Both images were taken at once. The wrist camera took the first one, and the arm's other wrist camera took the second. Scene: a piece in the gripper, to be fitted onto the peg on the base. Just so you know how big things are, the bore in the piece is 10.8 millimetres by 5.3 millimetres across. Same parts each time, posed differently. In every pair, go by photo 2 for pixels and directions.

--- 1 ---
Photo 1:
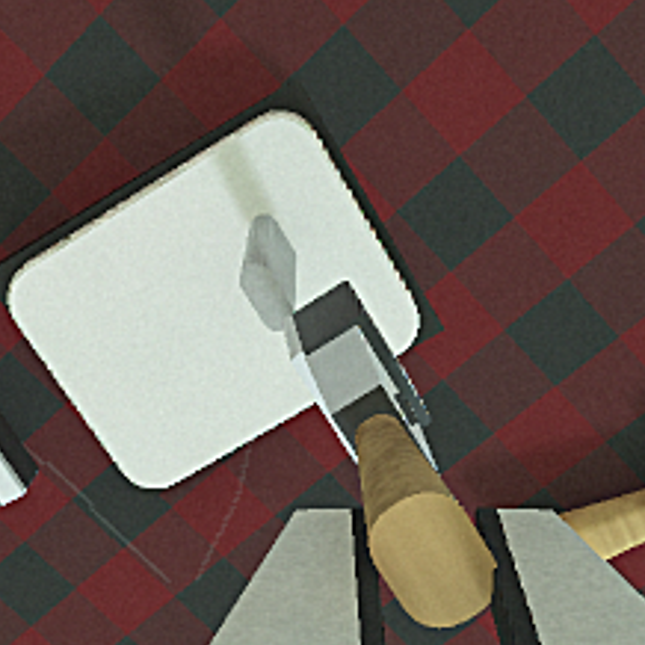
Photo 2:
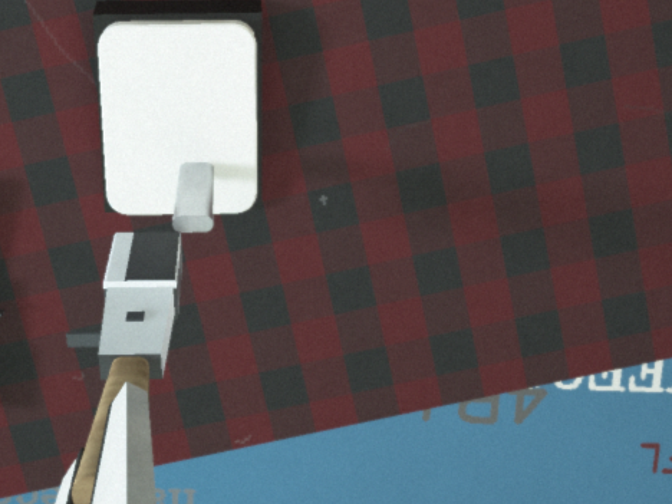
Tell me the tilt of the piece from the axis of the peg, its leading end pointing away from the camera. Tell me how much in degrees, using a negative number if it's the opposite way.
-5
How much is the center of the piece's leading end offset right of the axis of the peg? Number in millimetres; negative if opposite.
-10
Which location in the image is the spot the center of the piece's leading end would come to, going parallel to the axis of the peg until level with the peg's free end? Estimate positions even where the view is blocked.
(149, 244)

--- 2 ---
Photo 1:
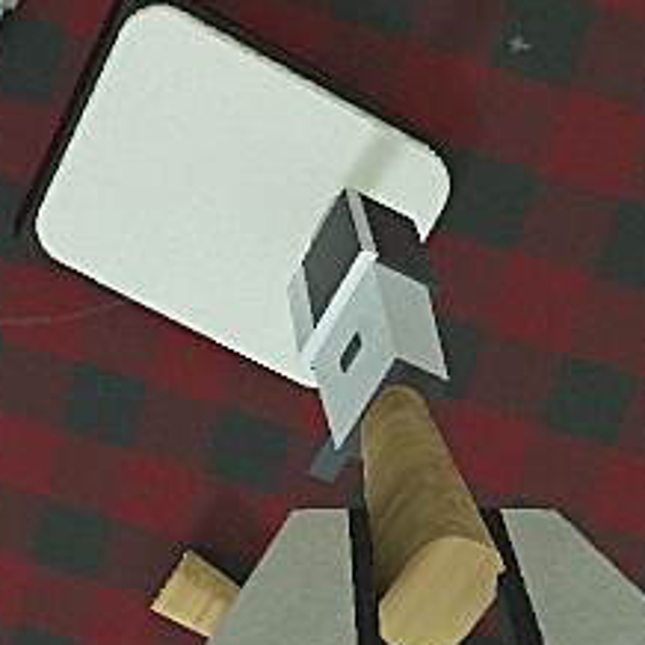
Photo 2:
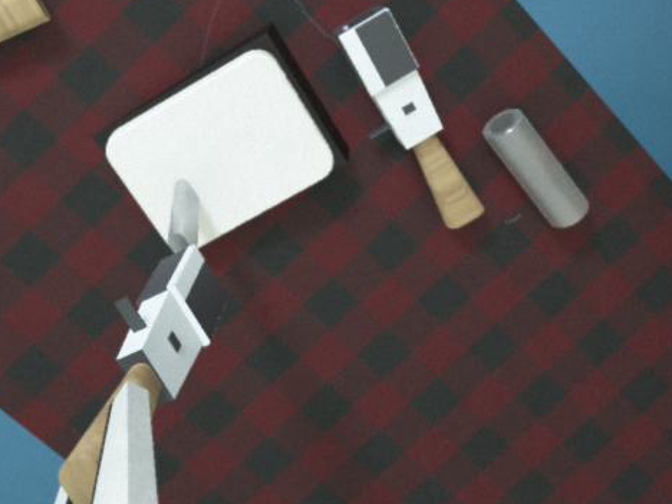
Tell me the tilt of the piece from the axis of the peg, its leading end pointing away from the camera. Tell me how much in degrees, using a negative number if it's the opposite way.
1
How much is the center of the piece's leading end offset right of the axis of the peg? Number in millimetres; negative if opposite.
3
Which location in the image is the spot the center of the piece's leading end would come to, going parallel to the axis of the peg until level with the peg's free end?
(194, 261)

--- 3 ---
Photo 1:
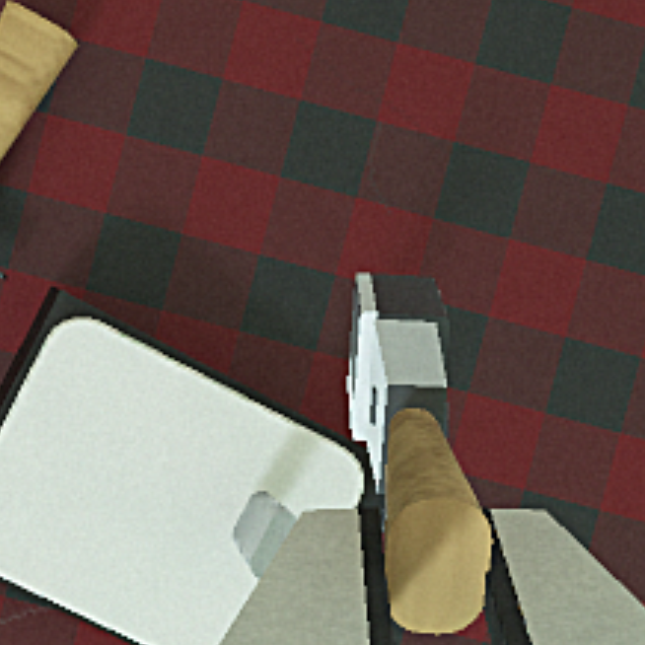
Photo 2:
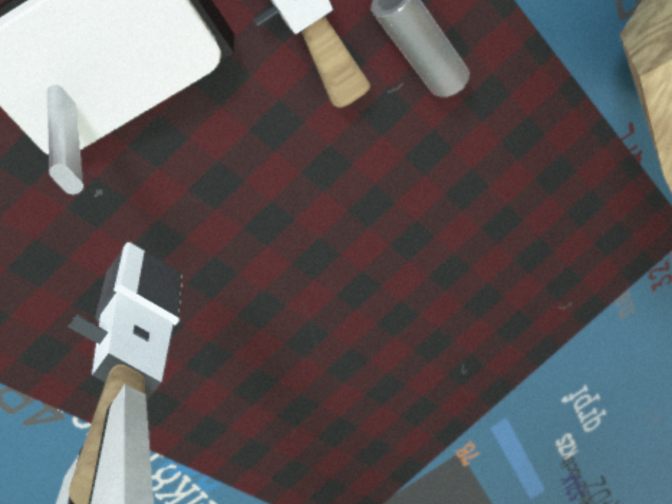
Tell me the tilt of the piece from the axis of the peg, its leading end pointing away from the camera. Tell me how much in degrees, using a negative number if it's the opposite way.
16
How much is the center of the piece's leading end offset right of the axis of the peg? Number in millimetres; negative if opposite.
16
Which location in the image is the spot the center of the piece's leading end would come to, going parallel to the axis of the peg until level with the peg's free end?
(142, 259)

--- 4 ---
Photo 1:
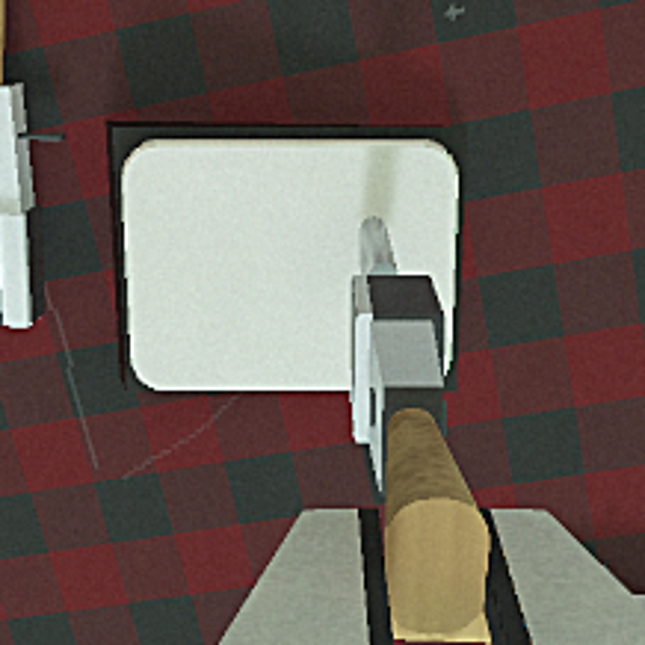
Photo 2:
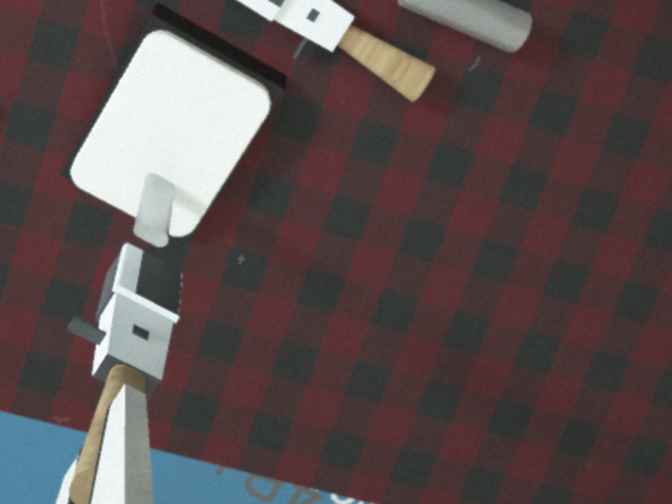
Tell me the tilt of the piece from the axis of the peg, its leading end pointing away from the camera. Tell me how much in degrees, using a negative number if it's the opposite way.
0
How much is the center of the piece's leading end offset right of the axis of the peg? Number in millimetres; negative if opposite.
0
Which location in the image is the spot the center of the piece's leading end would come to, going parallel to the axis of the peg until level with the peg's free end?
(151, 234)
